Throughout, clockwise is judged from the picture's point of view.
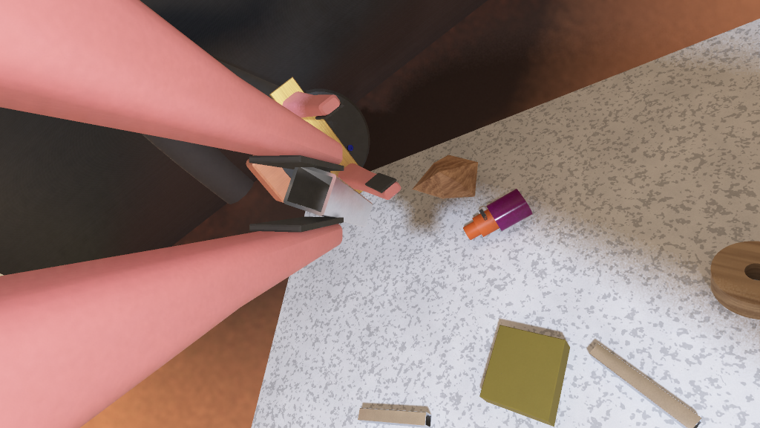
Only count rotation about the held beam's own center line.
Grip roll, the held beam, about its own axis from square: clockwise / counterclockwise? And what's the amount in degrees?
clockwise, 17 degrees
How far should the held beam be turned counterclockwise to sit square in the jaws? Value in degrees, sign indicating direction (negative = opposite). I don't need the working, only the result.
+17
